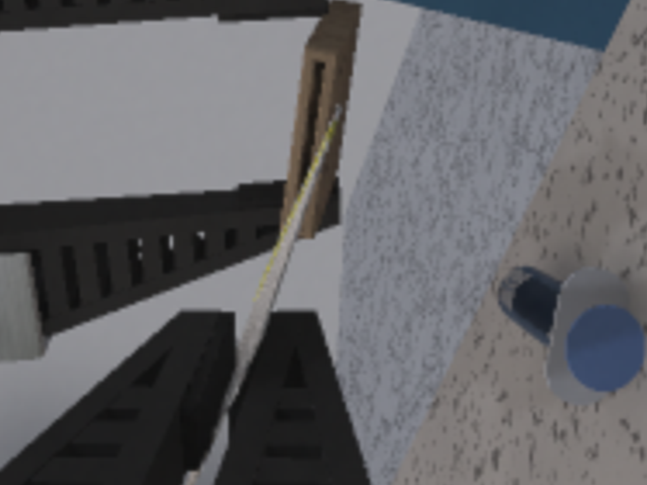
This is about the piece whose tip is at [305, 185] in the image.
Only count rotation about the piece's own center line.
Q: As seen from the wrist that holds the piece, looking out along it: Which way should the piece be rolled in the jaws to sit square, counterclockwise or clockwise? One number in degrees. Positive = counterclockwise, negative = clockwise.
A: +24
